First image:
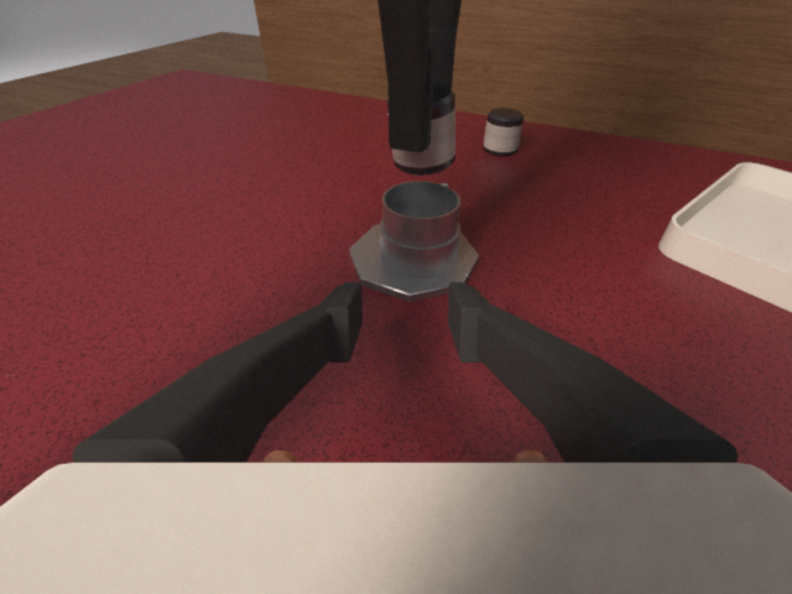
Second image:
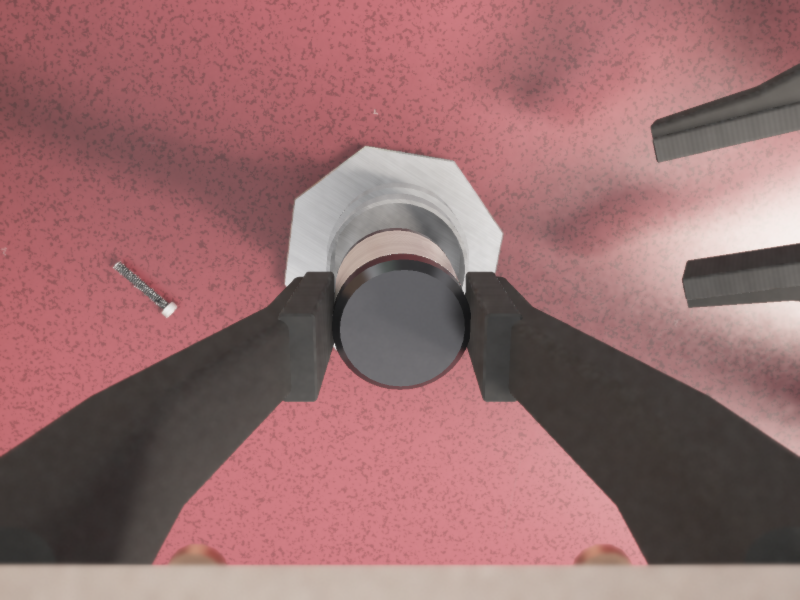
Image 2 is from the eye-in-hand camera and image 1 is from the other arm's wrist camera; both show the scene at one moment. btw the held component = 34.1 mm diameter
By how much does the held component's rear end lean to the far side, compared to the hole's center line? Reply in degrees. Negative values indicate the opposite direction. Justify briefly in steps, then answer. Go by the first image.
If it were straight, the held component would be seen about 67° from end-on
It's seen about 65° from end-on
Its rear end leans 67 - 65 = 2° to the near side, so its leading end points to the far side
Answer: -2

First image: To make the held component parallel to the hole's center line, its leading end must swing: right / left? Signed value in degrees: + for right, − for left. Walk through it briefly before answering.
Leading end at [424, 162]
10 mm back along its center line: [423, 144]
If it were straight, that would be at [425, 144]
The difference has a component of 1.8 px left
At about 1.86 px/mm, that's 1.8 / 1.86 = 1.0 mm
Its rear end leans asin(1.0 / 10) = 6° that way, so its leading end points right
Answer: -6

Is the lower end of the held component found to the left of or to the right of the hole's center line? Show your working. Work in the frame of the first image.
Leading end at [424, 162], hole at [421, 198]
Gap along the axis ≈ 22.0 mm
Pushed straight in, it lands at [422, 198]
Its miss has a component of 1.6 px right
Scale that way ≈ 1.7 px/mm
Offset = 1.6 / 1.7 = 0.9 mm
Answer: right

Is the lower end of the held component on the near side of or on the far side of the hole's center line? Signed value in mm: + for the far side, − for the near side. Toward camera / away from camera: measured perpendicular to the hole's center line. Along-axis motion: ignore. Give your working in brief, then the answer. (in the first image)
Leading end at [424, 162], hole at [421, 198]
Gap along the axis ≈ 22.0 mm
Pushed straight in, it lands at [422, 198]
Its miss has a component of 0.4 px to the far side
Scale that way ≈ 0.82 px/mm
Offset = 0.4 / 0.82 = 0.5 mm
Answer: 0.5
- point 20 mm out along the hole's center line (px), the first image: [422, 166]
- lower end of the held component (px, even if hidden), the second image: [394, 283]
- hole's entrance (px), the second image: [397, 270]
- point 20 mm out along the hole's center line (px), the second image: [397, 284]
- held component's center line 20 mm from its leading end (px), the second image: [398, 307]
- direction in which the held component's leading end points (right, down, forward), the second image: [-0.06, -0.33, 0.94]
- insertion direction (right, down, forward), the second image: [0.00, -0.25, 0.97]
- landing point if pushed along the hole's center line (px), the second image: [395, 268]

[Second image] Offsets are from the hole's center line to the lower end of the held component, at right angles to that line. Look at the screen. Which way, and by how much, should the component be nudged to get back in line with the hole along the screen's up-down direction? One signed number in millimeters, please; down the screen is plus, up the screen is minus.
+0.8 mm
